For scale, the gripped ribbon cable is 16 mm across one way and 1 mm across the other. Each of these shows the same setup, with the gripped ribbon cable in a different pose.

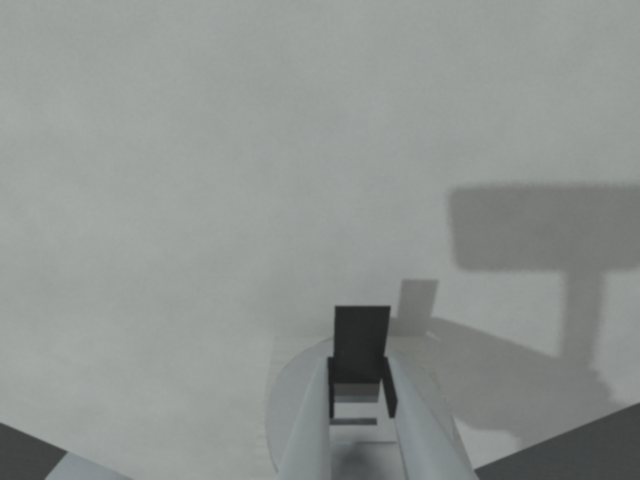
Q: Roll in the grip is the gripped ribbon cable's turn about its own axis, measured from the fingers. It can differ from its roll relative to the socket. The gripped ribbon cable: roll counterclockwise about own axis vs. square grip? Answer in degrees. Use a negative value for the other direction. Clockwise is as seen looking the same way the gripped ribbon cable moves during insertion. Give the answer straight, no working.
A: 0
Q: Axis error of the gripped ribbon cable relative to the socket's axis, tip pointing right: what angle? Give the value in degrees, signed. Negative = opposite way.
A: 0
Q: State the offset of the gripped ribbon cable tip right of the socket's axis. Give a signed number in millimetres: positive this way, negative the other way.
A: 0
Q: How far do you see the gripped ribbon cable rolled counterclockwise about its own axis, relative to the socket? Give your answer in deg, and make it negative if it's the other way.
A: 0
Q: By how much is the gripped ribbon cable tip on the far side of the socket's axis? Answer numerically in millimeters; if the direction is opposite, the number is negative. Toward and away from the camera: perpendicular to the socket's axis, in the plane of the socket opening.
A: 0
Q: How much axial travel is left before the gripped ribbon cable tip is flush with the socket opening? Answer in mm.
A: 11 mm

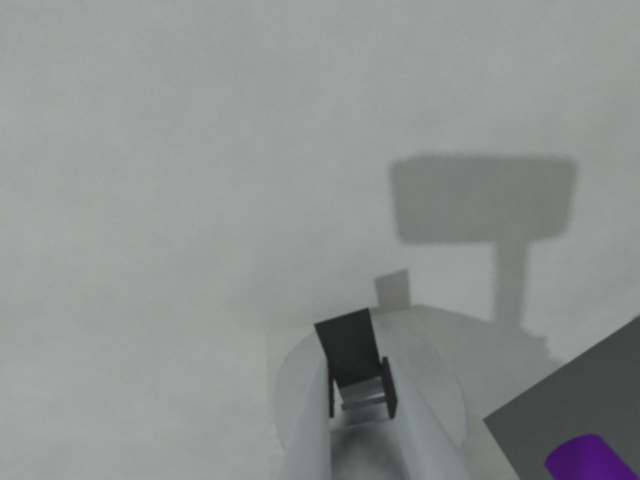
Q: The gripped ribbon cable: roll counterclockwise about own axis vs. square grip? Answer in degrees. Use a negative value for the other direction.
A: 10
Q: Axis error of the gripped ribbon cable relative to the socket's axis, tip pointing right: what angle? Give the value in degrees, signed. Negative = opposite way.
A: 10
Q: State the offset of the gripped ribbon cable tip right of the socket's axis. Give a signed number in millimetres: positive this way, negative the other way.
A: 0
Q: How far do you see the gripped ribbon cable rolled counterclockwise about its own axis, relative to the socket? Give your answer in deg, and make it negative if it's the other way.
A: 0
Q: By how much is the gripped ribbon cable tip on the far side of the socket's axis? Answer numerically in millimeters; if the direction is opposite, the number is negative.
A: 0
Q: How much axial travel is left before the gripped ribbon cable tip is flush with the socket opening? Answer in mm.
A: 3 mm

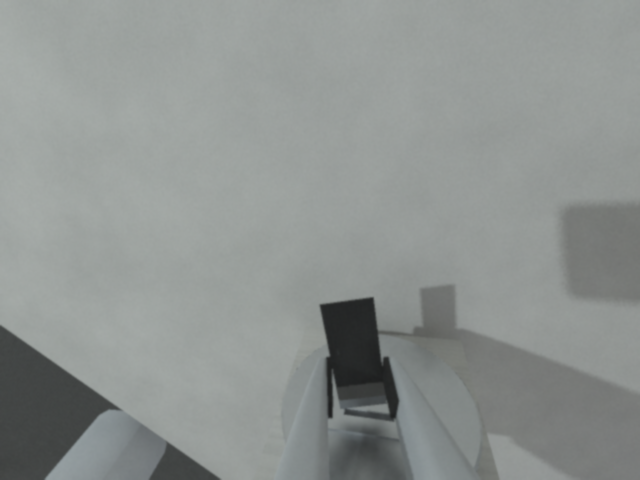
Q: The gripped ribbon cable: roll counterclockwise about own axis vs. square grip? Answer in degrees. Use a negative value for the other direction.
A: 0
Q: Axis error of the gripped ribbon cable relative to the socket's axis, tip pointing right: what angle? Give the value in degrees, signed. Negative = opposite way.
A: 6
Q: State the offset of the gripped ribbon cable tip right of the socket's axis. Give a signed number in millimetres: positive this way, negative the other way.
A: -2
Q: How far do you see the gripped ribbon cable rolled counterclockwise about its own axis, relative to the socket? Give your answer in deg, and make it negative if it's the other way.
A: 11
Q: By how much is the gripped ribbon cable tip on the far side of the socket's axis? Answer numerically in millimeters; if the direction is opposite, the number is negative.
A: -1
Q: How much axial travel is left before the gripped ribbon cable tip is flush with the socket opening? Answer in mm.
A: 6 mm

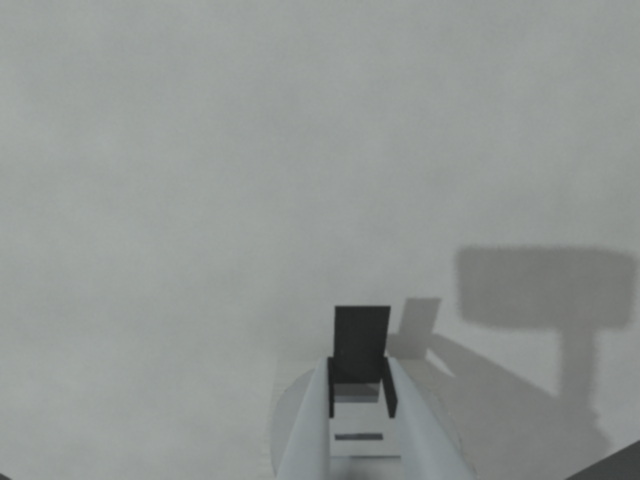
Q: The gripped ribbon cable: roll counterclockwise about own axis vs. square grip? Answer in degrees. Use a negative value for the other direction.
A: 0
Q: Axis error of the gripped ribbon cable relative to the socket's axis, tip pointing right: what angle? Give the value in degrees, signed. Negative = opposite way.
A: -1
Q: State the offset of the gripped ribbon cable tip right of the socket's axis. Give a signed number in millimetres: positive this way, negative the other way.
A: -2
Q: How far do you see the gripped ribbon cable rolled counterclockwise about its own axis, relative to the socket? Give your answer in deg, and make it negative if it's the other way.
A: -1
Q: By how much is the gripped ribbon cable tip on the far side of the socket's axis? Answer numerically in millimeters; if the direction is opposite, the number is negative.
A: 1
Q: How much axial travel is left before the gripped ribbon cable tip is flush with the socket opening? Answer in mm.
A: 15 mm

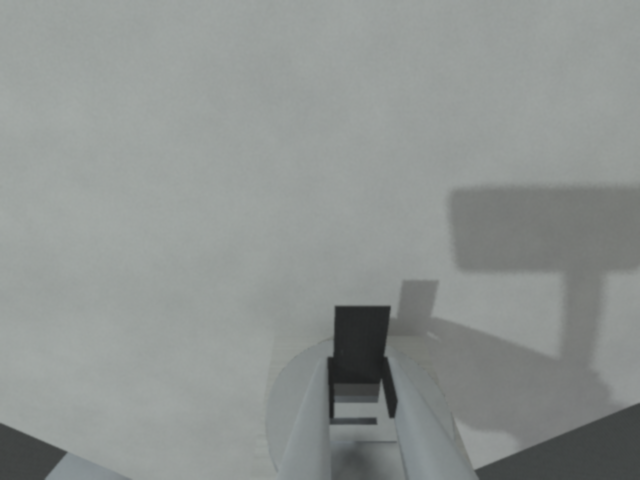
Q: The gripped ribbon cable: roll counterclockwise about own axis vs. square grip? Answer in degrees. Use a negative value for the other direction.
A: 0
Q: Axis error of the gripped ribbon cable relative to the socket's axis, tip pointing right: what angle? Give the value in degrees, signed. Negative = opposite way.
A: 0
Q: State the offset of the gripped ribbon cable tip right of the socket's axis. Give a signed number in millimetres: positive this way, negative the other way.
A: 0
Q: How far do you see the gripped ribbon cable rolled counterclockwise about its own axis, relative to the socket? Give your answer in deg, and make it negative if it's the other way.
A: 0
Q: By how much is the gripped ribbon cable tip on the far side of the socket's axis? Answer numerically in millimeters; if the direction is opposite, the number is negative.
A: 0
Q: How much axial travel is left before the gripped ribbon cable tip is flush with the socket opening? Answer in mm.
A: 11 mm

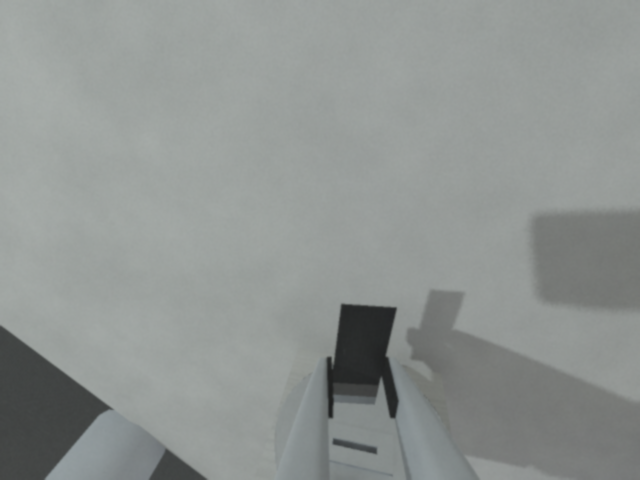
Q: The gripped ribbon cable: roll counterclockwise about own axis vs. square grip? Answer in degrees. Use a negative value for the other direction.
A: -1
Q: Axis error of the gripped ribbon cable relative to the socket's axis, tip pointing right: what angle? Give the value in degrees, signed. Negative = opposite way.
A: -2
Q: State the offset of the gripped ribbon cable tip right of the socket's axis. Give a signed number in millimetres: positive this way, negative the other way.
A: -3
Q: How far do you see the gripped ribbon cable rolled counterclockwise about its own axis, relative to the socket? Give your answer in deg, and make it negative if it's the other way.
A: 10
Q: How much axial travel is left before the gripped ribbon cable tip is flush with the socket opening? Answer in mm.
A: 26 mm

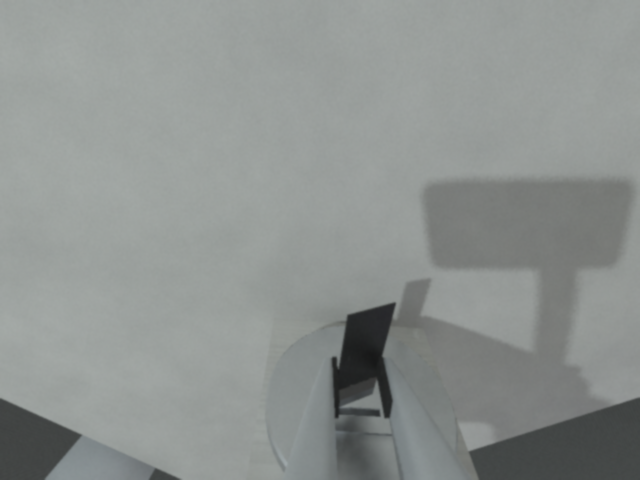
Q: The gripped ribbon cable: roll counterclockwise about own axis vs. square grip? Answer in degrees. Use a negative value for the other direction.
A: 24
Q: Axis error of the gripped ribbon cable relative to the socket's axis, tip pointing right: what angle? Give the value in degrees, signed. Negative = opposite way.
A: 1
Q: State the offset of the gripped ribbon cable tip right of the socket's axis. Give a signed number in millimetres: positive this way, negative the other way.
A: -2
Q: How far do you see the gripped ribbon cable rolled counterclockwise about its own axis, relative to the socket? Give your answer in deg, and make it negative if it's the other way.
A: 24
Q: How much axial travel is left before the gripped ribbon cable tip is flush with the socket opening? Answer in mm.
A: 5 mm

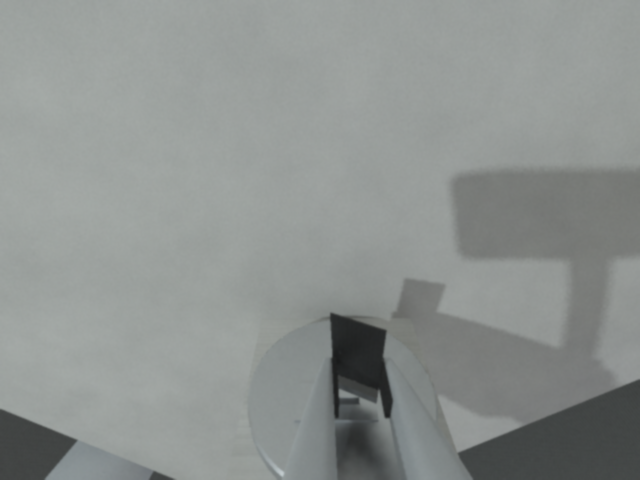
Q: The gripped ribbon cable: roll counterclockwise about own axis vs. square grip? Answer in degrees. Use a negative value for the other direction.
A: -24
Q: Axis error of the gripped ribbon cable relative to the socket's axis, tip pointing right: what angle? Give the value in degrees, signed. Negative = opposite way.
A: 2
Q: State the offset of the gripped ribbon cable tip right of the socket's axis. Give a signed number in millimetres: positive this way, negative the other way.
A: 7
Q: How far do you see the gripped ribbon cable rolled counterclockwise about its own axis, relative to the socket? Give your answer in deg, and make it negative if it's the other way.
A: -24
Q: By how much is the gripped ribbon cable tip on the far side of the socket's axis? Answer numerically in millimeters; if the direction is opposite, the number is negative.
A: 1
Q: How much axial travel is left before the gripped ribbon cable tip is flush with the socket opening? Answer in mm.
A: 4 mm
